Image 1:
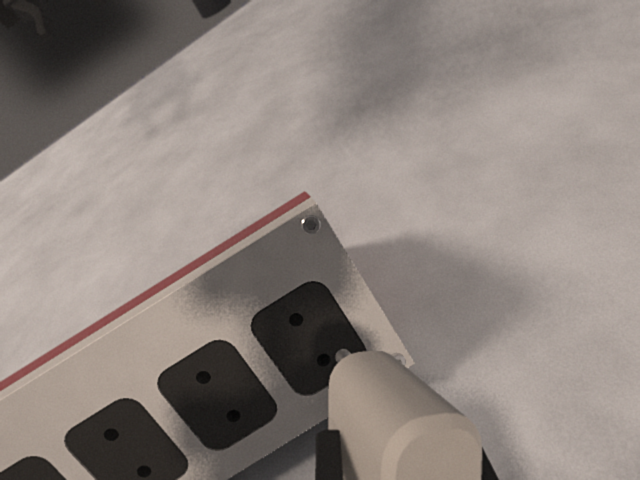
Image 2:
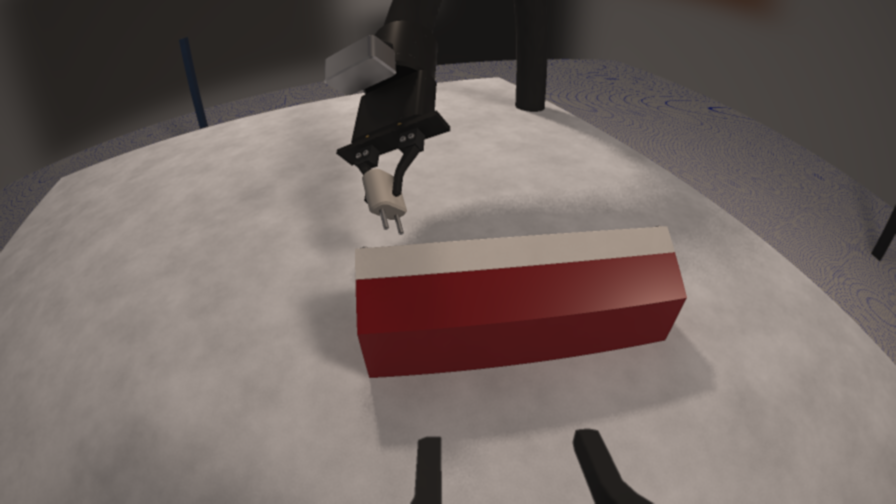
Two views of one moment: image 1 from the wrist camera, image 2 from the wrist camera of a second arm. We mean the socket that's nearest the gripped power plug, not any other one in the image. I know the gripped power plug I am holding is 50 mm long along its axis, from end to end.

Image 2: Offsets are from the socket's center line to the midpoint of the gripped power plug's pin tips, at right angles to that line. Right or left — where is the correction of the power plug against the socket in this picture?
Right

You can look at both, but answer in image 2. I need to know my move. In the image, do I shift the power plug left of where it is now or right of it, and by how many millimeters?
Right of it, 5.3 mm

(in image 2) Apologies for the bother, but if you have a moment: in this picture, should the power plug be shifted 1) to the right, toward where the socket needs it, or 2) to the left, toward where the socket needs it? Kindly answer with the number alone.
1

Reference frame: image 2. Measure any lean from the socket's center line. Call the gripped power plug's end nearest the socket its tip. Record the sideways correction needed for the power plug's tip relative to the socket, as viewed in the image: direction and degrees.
Left, 11°

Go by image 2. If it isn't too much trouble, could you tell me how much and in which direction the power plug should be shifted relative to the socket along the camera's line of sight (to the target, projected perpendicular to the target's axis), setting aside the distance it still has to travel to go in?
3.9 mm toward the camera
